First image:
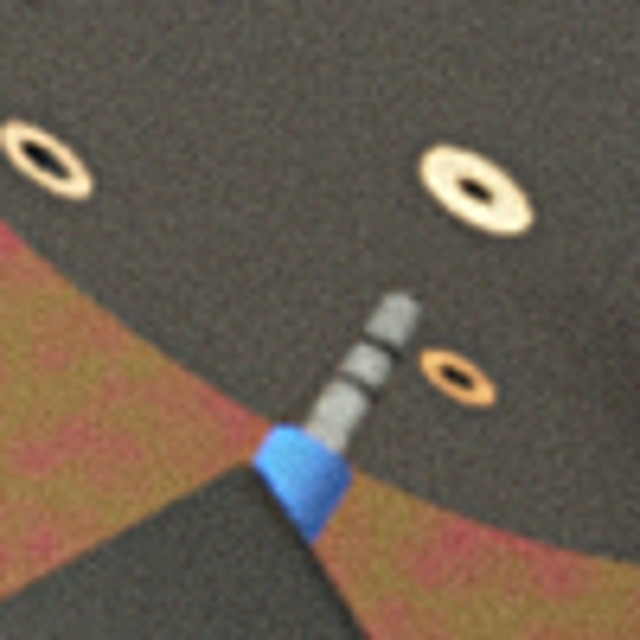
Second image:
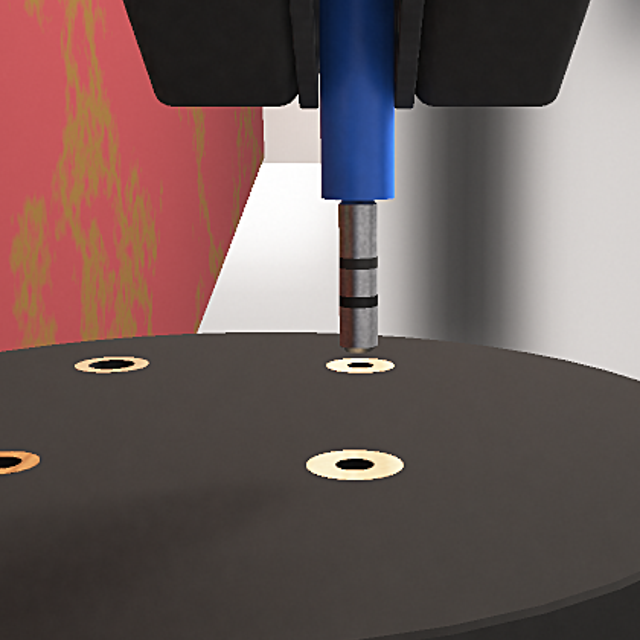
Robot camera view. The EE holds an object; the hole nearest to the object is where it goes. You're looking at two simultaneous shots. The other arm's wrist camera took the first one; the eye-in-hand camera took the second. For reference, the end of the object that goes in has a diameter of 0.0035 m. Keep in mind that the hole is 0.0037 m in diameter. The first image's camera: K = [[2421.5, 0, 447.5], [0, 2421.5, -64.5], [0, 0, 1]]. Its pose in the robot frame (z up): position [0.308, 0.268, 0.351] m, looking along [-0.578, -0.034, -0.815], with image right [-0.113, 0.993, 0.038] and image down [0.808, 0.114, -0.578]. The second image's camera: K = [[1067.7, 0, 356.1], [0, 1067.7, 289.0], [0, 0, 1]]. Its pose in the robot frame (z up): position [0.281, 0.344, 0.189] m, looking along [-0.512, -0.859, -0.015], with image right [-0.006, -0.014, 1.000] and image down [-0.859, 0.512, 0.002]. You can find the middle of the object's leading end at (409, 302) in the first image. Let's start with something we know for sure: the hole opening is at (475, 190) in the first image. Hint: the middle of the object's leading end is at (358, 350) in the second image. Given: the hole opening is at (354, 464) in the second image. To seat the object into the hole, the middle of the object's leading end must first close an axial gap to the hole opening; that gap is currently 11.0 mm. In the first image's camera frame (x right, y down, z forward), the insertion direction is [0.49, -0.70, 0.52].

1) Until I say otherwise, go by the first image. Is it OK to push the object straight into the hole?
Yes. It's lined up and straight, so push it straight in.
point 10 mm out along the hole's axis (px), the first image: (411, 292)
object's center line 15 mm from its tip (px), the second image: (357, 186)
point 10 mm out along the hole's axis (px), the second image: (354, 360)
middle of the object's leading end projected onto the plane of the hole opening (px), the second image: (358, 466)
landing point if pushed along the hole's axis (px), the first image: (480, 190)
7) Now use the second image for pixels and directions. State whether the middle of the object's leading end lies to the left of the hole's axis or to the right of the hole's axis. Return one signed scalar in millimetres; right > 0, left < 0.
0
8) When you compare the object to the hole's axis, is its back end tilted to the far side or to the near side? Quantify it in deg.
0.1° to the near side
